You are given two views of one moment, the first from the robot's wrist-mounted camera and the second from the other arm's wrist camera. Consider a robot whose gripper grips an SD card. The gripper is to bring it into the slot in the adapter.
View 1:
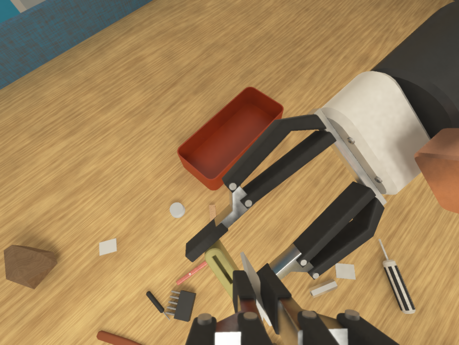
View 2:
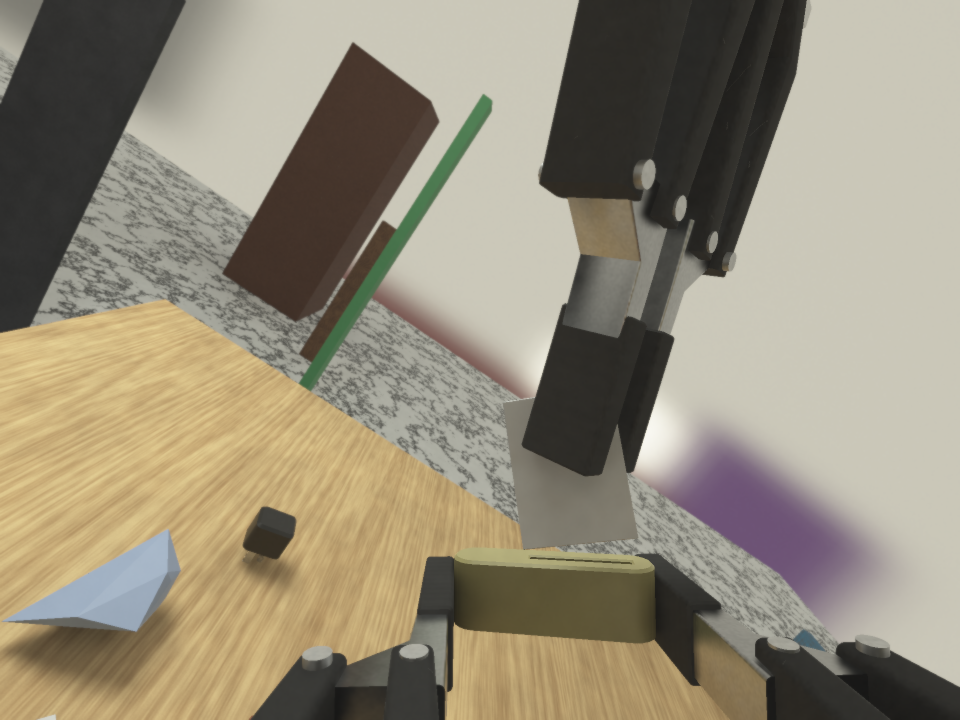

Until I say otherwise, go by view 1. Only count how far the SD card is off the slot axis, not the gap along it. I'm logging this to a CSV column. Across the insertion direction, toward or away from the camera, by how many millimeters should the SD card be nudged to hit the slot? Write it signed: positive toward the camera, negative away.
-4.1
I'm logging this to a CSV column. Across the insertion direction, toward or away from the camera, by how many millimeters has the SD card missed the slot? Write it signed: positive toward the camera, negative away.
4.1
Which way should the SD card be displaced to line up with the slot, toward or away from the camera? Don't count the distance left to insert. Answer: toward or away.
away
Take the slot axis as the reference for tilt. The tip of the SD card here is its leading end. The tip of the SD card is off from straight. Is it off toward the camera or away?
toward
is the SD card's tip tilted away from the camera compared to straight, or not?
no
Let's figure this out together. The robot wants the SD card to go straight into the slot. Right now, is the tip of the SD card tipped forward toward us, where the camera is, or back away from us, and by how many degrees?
Forward toward us, 10 degrees.
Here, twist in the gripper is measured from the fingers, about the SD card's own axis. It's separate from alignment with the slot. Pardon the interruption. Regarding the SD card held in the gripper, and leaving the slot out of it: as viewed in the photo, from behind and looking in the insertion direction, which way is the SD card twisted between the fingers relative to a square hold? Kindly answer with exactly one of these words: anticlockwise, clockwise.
anticlockwise
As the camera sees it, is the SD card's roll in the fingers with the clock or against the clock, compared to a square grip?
against the clock
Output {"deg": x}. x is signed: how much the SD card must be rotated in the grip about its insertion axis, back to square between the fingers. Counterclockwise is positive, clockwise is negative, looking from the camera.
{"deg": -29}
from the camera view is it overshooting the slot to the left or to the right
to the right
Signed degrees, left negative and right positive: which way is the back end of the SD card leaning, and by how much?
-3°
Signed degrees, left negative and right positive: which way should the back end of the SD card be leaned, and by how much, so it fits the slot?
+3°
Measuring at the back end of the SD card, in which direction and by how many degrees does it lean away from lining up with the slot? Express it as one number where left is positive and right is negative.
+3°
